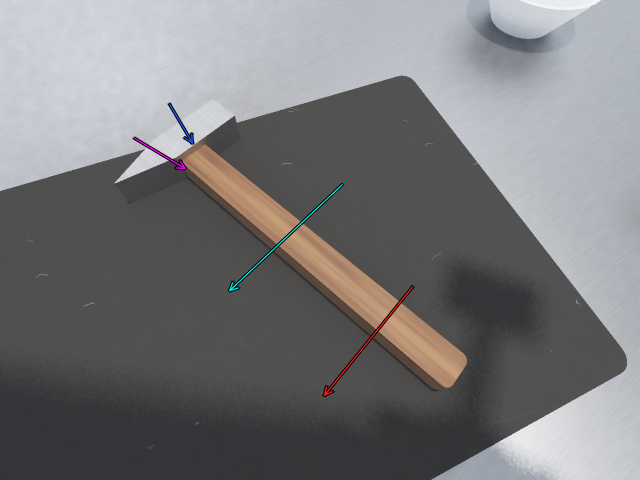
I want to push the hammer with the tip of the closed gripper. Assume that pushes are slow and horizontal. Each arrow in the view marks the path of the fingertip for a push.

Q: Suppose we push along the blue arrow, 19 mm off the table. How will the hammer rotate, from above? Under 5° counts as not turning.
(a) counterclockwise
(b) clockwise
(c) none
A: c
